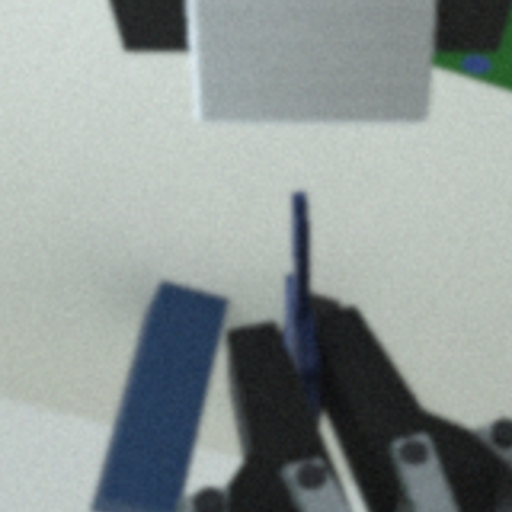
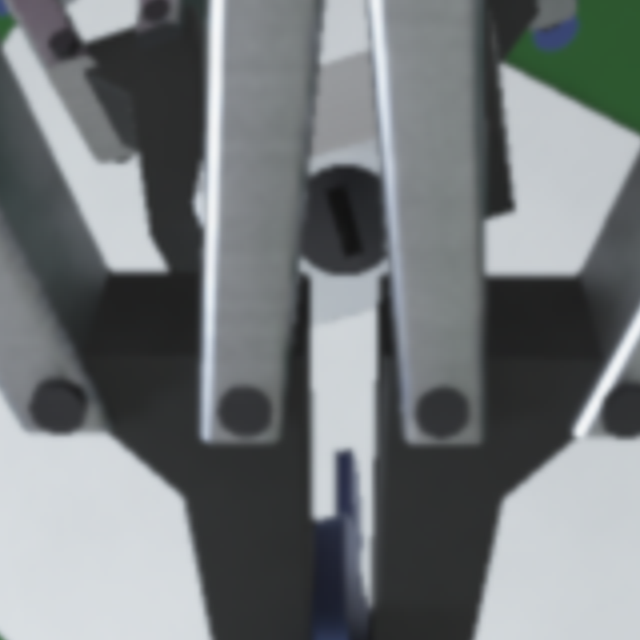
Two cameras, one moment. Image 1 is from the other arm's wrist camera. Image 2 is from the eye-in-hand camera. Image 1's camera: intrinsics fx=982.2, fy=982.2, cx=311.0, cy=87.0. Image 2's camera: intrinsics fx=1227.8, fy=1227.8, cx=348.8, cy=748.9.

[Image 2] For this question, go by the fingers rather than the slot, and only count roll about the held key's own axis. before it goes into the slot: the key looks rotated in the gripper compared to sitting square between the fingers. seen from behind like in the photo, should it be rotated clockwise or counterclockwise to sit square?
clockwise

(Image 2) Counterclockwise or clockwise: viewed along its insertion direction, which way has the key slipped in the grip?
It has slipped counterclockwise in the grip.

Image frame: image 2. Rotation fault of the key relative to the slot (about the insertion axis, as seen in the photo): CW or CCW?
CW

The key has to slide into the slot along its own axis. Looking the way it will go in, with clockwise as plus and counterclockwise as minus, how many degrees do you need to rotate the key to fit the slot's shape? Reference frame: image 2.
-7°

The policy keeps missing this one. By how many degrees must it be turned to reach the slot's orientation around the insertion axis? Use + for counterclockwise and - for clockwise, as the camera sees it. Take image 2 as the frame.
7°

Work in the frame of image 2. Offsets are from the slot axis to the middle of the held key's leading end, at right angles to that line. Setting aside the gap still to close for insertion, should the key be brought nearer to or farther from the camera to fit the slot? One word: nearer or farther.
nearer
